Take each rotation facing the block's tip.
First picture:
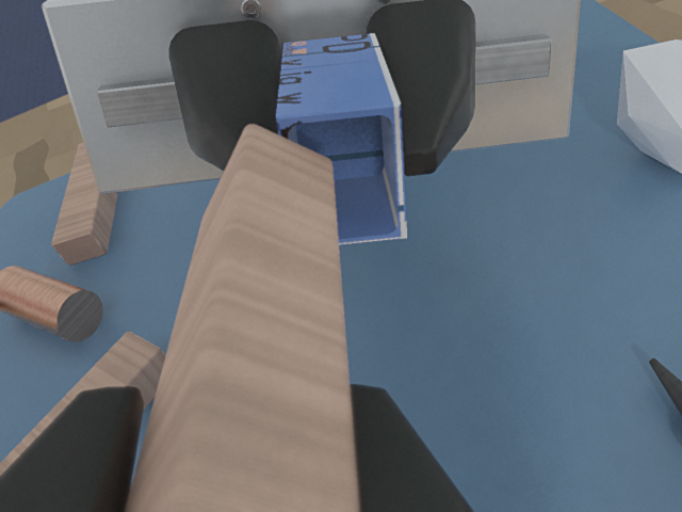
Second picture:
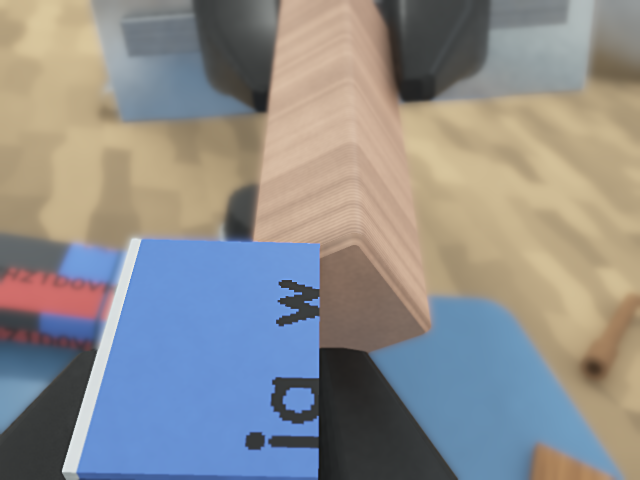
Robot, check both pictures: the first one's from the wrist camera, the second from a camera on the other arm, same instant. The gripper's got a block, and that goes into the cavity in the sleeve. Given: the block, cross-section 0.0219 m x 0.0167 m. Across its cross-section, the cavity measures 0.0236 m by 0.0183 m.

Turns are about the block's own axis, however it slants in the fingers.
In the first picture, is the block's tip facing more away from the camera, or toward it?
away
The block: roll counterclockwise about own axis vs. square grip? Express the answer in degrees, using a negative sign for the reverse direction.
26
